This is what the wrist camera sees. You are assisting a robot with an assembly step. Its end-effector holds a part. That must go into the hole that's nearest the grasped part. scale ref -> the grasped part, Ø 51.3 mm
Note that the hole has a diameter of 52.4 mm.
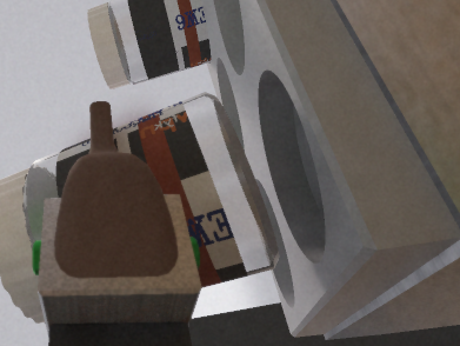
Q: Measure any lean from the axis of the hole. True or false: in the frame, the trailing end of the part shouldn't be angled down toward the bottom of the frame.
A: True
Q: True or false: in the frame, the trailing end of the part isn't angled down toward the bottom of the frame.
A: False
